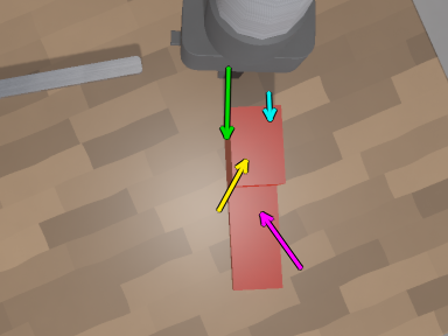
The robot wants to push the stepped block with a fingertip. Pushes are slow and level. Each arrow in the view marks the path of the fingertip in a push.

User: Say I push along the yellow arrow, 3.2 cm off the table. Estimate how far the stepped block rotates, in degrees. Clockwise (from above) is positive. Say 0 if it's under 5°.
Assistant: 8
